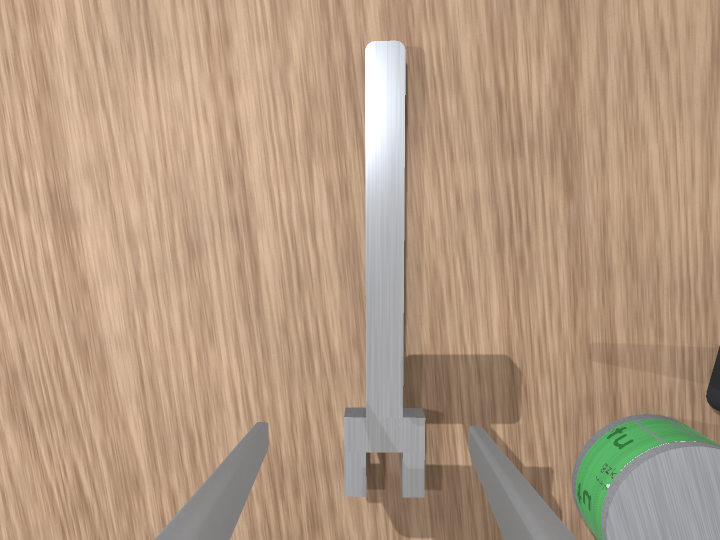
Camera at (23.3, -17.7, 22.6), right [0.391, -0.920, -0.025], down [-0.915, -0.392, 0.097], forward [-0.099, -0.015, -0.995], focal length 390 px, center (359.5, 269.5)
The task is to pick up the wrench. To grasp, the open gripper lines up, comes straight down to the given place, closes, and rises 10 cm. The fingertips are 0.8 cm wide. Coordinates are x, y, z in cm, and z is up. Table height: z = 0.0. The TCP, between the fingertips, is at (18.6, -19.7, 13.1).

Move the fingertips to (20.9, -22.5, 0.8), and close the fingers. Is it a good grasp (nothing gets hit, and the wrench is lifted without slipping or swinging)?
No.

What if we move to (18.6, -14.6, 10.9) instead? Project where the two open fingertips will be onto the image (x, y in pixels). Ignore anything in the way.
(132, 333) and (296, 335)

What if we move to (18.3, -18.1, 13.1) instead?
(203, 419) and (403, 422)

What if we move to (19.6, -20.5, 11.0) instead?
(321, 379) and (488, 381)

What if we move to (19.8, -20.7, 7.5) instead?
(338, 343) and (467, 345)

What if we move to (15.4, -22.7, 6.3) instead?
(342, 444) and (459, 446)

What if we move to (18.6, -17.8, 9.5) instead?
(243, 359) and (390, 361)

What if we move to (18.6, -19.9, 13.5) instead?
(268, 444) and (477, 448)

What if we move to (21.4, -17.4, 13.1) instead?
(225, 297) and (431, 299)
